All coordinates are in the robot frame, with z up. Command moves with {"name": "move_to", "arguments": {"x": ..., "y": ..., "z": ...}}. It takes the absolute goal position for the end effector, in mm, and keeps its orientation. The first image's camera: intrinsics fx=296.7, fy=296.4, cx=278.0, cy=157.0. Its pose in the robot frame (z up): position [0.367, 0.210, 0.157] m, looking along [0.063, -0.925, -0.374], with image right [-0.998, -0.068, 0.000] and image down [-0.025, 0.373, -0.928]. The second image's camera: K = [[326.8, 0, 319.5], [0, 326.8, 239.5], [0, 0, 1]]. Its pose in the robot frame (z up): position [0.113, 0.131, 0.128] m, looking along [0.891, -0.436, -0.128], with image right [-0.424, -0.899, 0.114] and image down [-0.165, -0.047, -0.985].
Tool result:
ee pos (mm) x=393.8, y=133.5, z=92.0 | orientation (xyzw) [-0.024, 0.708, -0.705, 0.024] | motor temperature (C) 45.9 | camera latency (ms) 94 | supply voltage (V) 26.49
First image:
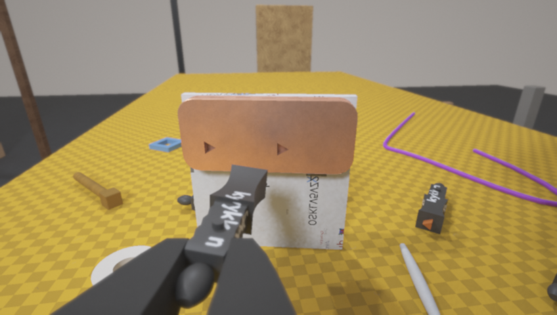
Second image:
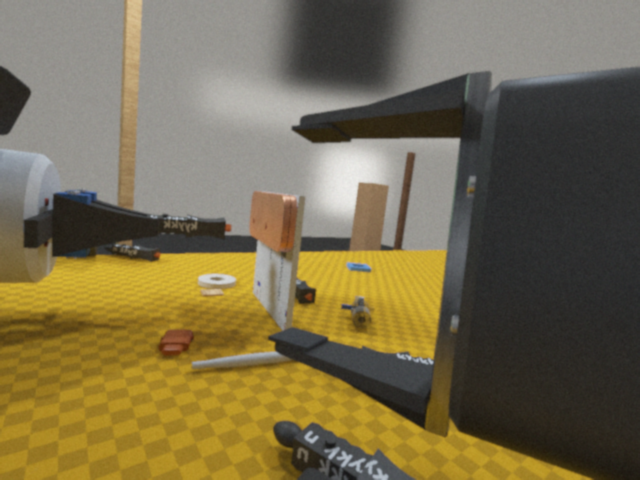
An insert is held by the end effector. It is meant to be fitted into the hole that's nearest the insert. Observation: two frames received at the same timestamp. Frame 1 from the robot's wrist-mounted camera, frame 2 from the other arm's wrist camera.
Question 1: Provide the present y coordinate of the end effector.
133.5

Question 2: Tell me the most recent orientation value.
[-0.024, 0.708, -0.705, 0.024]
